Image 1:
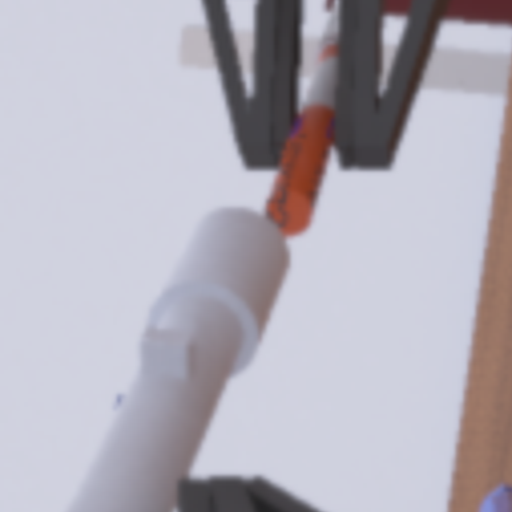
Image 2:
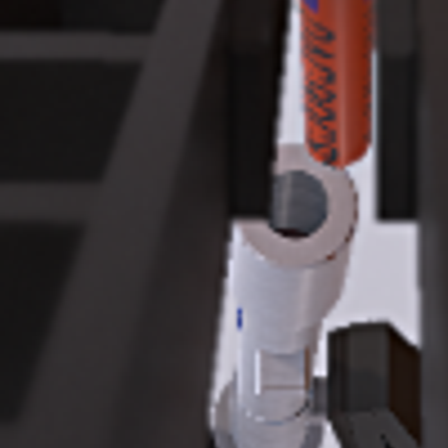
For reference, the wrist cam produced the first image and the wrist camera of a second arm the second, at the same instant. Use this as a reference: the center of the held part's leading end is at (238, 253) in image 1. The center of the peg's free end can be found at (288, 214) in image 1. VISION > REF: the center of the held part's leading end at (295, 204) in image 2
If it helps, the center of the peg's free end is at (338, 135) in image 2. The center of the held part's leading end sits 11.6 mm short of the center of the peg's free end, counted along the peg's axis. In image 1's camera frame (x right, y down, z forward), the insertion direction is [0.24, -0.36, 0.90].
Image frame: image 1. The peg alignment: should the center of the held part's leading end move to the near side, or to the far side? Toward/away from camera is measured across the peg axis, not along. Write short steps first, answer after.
Image 1: leading end at (238, 253), peg at (288, 214)
Image 2: leading end at (295, 204), peg at (338, 135)
Let g be the gap along the axis, d the offset away from image 1's camera, and s the offset to the right in image 1
s ≈ -3.4 mm
In image 1 it looks 5.1 mm out along the axis: 0.35 g + 0.94 d + 0.03 s = 5.1
In image 2 it looks 5.2 mm out along the axis: 0.45 g - 0.85 d - 0.27 s = 5.2
Solving: g = 11.7 mm, d = 1.2 mm
Answer: near side
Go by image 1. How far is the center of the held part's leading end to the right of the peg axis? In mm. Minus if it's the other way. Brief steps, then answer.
Leading end at (238, 253), peg at (288, 214)
Gap along the axis ≈ 11.6 mm
Pushed straight on, it lands at (253, 213)
Its miss has a component of 32.5 px left
Scale that way ≈ 9.64 px/mm
Offset = 32.5 / 9.64 = 3.4 mm
Answer: -3.4
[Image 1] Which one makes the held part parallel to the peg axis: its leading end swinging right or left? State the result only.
left
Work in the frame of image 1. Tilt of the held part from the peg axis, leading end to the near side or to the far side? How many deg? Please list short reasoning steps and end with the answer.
Leading end at (238, 253)
30 mm back along its center line: (165, 412)
If it were straight, that would be at (188, 384)
The difference has a component of 36.2 px to the far side
At about 10.76 px/mm, that's 36.2 / 10.76 = 3.4 mm
Its tail end leans asin(3.4 / 30) = 7° that way, so its leading end points to the near side
Answer: 7° to the near side
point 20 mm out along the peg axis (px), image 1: (264, 286)
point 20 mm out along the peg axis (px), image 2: (340, 249)
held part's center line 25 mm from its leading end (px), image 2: (283, 301)
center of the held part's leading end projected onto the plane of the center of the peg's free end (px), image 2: (291, 135)
